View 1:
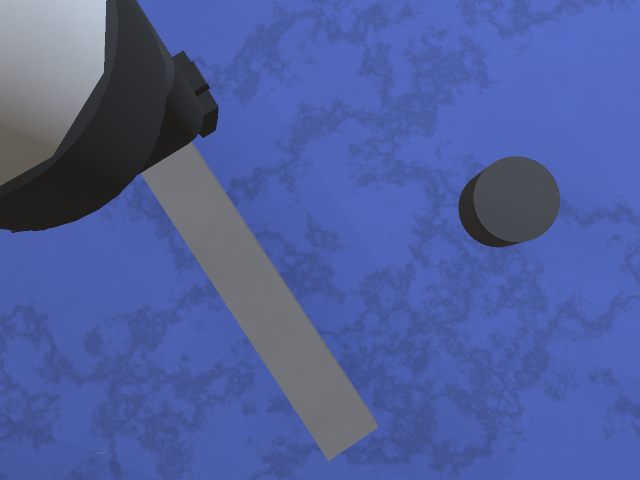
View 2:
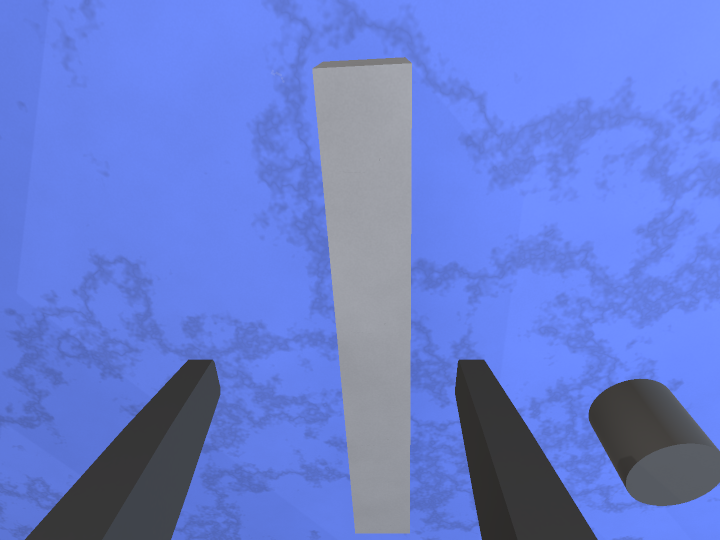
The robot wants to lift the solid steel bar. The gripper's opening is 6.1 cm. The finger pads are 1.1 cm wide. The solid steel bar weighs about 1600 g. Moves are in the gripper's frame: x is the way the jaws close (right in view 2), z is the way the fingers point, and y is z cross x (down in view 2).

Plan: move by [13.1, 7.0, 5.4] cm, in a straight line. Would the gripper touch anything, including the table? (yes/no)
no

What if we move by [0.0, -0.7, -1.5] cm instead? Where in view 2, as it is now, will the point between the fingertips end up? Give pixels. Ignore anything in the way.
[329, 395]

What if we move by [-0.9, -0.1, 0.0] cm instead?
[300, 372]

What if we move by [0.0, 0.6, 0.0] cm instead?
[337, 394]

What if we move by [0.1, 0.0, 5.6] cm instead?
[351, 270]

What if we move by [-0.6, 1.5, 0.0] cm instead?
[314, 418]

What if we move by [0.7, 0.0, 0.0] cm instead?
[362, 375]

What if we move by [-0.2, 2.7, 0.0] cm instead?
[333, 449]
